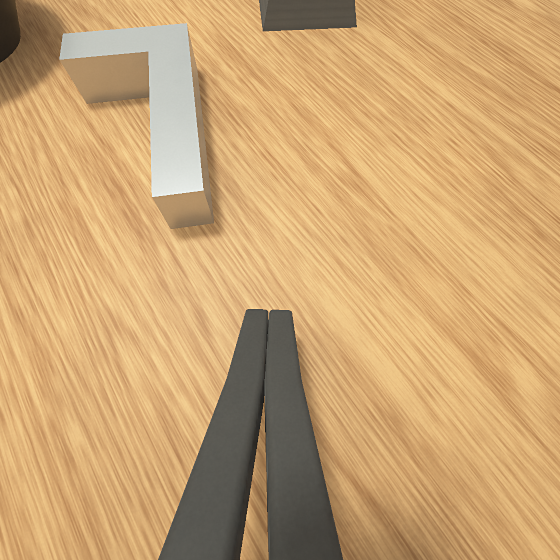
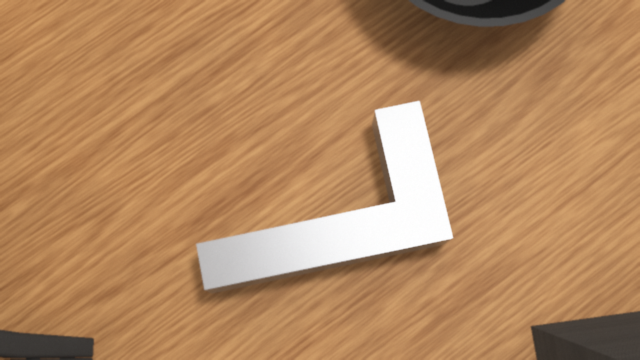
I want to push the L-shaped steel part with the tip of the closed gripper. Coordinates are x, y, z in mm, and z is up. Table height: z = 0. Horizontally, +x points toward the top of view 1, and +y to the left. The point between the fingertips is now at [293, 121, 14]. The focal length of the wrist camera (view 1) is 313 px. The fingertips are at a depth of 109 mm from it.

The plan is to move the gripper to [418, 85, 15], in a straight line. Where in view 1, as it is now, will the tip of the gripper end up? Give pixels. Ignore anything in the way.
[344, 79]

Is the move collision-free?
Yes.

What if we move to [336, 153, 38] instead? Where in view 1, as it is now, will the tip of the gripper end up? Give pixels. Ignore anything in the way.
[172, 178]
